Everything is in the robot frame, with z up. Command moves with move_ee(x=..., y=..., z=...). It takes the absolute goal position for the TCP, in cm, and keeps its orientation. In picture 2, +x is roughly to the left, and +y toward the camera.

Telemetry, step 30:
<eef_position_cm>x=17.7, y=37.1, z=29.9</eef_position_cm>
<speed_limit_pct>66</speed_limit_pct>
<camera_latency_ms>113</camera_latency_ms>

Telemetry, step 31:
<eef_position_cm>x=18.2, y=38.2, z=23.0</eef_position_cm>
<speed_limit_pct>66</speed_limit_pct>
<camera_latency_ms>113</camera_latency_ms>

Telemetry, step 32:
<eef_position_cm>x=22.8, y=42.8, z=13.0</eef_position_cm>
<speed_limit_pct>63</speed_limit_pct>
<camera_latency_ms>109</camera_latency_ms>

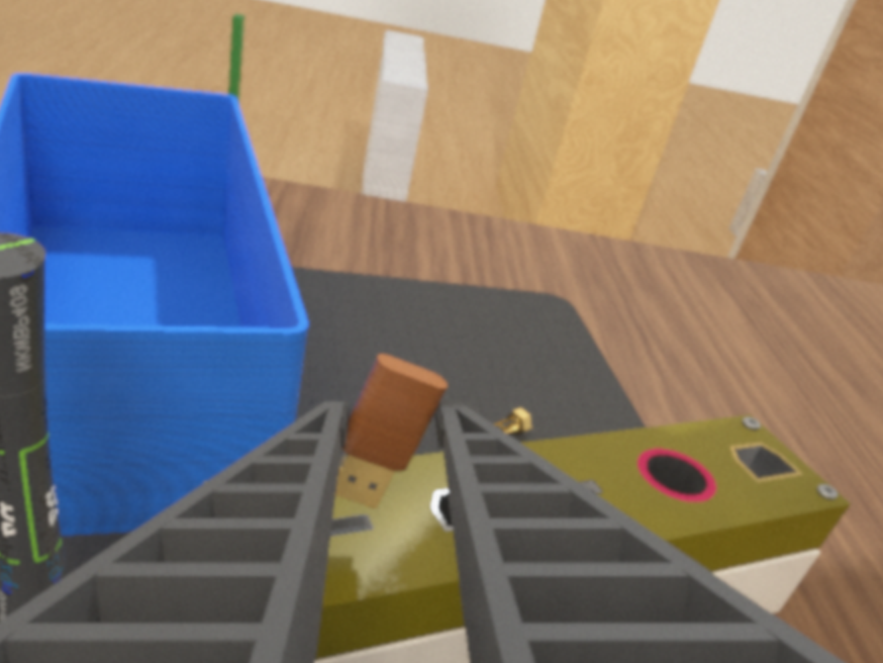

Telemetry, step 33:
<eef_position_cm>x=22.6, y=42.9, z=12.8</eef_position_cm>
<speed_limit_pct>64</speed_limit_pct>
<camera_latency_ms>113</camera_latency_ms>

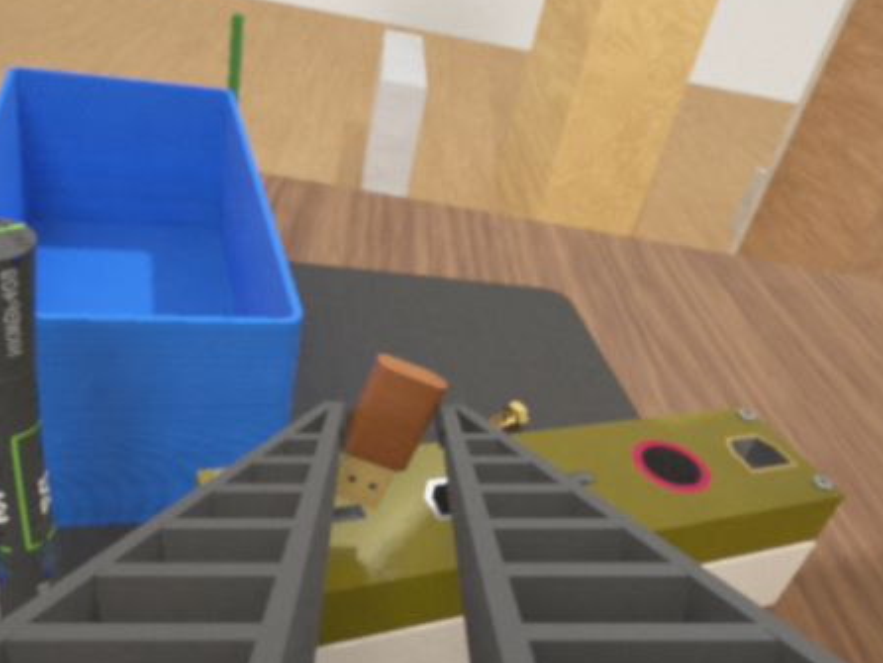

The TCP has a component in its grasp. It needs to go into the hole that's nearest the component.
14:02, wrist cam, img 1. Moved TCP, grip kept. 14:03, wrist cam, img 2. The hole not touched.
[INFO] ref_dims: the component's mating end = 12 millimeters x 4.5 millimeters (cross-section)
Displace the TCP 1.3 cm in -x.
move_ee(x=21.3, y=42.9, z=12.8)
